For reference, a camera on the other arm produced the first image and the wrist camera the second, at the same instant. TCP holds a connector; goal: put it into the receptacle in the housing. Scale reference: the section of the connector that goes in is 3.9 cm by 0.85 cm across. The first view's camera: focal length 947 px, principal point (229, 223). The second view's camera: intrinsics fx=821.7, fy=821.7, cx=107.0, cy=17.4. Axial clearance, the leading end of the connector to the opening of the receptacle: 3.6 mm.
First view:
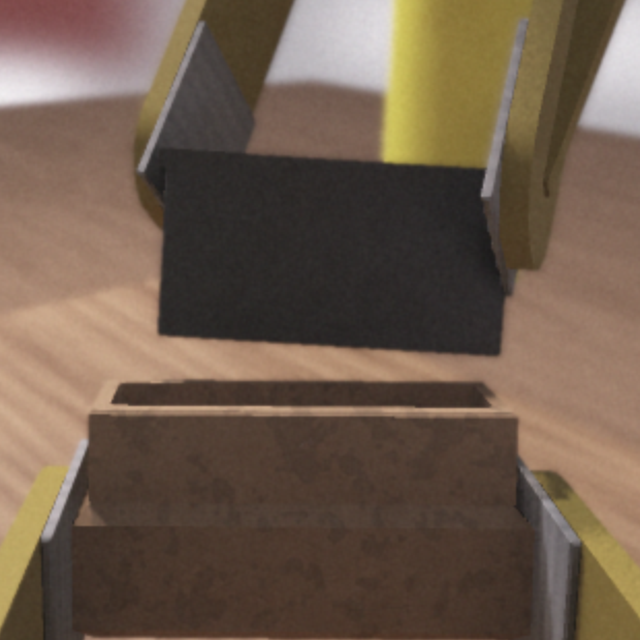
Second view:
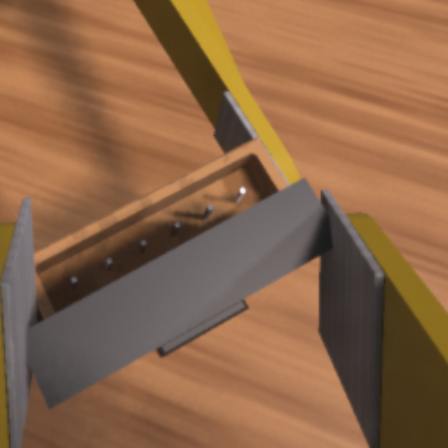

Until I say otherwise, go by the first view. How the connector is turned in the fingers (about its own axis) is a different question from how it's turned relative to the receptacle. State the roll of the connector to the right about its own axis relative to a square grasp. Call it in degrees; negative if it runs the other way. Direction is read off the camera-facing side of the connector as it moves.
26

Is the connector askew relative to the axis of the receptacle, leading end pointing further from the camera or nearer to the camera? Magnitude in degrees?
3° nearer

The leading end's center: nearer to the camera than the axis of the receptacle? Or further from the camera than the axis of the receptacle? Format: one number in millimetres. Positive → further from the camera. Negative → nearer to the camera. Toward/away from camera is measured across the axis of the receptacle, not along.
10.2

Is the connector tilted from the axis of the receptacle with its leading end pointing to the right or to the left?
Left

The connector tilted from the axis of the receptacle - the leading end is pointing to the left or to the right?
Left

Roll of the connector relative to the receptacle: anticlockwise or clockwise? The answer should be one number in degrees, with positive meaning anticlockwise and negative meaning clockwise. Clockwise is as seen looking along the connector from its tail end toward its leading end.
0

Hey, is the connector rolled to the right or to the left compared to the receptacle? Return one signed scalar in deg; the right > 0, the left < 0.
0

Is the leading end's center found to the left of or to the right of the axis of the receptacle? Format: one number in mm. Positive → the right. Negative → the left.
2.9

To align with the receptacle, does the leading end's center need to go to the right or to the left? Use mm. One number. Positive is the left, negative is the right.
2.9
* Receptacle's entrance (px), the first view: (298, 394)
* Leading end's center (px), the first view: (325, 340)
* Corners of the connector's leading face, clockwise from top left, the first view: (161, 324), (482, 344), (503, 358), (155, 336)
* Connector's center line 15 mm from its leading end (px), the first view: (334, 211)
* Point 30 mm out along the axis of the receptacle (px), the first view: (302, 110)
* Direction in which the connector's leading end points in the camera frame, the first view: [-0.06, 1.00, 0.06]
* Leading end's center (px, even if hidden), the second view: (173, 300)
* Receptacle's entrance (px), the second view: (161, 231)
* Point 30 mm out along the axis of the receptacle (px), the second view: (178, 179)
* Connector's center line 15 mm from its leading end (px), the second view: (180, 291)
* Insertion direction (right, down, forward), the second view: [-0.01, 0.44, 0.90]
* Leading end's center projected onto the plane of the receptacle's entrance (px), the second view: (171, 303)
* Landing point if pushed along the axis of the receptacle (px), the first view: (325, 371)

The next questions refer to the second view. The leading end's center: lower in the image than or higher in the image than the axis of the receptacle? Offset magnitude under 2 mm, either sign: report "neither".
Lower

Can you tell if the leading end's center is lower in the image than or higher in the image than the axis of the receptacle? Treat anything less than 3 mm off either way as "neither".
Lower
